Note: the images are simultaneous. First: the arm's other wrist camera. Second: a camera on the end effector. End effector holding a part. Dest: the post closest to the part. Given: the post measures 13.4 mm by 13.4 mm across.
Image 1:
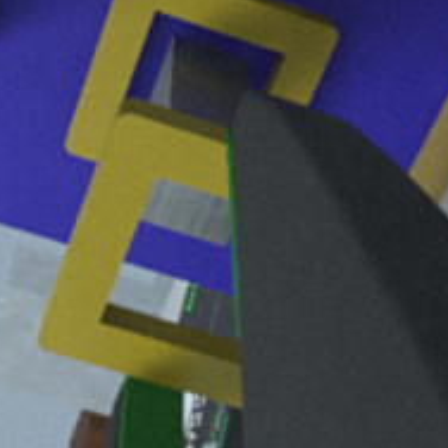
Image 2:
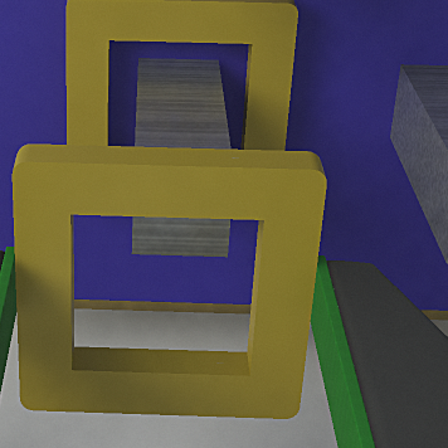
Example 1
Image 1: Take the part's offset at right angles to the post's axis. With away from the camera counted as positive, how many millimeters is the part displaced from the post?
3.3 mm
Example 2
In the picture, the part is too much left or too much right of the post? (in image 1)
Too much right
